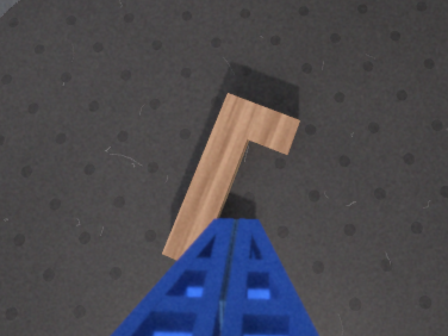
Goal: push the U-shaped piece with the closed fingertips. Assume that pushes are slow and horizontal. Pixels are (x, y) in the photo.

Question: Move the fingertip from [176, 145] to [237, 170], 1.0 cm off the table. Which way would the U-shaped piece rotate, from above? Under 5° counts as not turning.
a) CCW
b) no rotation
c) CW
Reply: c
